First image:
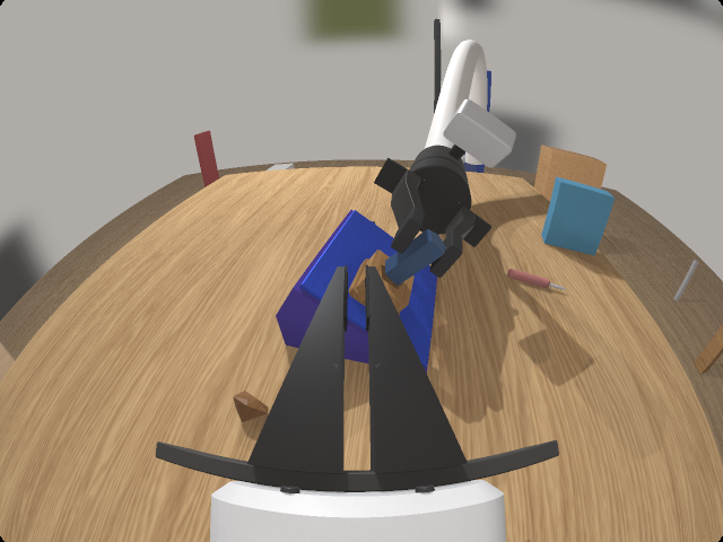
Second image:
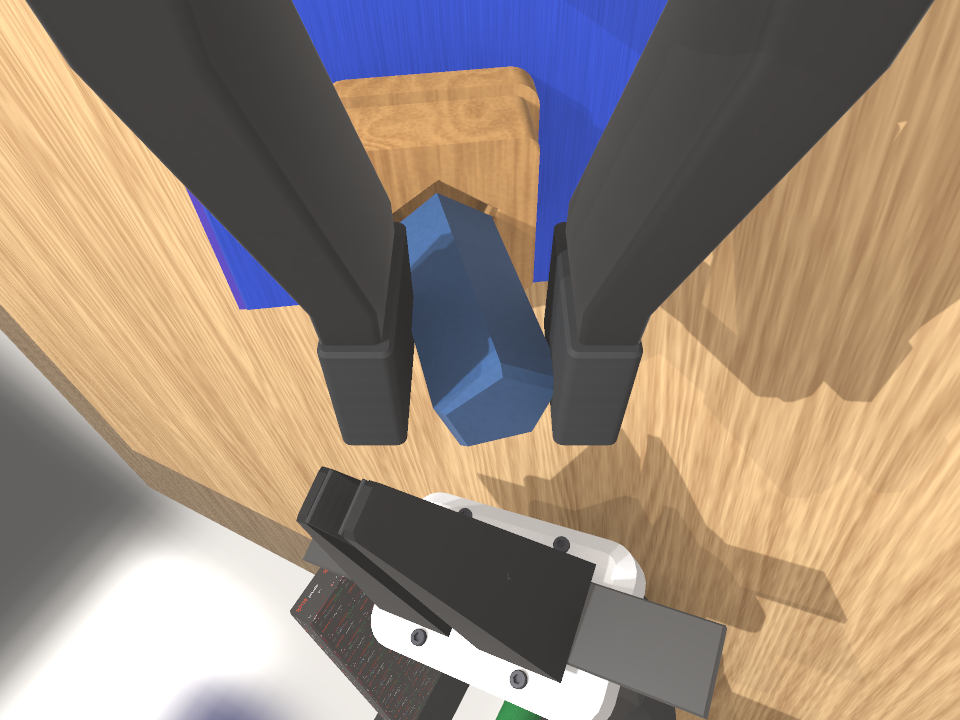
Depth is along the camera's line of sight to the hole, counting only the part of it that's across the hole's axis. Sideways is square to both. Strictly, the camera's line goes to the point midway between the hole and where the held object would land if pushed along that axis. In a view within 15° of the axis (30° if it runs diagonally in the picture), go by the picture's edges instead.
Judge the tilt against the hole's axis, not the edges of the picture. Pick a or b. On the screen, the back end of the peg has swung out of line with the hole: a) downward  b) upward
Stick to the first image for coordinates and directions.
a

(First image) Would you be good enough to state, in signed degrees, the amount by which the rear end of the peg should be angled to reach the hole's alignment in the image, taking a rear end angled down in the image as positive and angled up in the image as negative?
-8.6°

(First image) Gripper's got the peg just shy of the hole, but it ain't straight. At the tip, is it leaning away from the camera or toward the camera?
Toward

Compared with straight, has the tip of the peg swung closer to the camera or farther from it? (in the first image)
closer

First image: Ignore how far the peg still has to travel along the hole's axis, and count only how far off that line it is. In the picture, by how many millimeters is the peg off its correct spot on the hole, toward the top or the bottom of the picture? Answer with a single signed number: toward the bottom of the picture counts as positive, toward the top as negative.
-1.0 mm

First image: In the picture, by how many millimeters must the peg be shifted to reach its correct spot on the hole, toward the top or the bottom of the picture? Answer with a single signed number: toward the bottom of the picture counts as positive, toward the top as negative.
+1.0 mm
